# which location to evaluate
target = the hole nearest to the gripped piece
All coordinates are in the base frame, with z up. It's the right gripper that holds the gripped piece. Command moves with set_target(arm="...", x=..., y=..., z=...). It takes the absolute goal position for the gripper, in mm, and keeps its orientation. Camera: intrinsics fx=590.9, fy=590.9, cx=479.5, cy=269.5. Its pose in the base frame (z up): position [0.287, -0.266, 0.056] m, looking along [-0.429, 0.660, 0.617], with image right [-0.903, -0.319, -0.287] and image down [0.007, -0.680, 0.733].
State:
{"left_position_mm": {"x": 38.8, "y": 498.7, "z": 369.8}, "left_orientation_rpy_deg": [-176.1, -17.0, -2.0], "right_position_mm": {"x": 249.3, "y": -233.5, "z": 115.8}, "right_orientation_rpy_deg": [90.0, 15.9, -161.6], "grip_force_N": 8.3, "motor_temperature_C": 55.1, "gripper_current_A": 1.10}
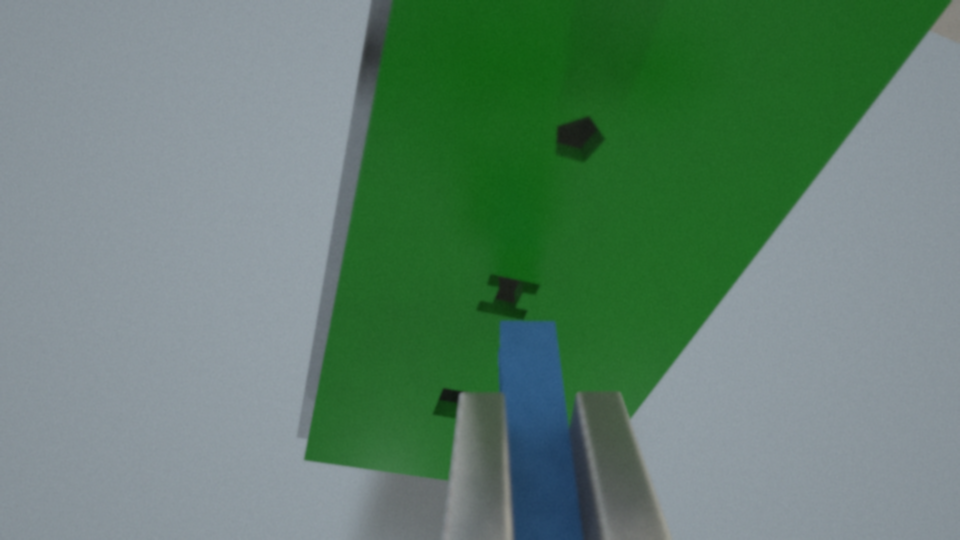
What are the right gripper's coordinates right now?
{"x": 249.3, "y": -233.5, "z": 115.8}

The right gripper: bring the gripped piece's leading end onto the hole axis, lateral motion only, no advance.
set_target(arm="right", x=251.7, y=-232.7, z=115.6)
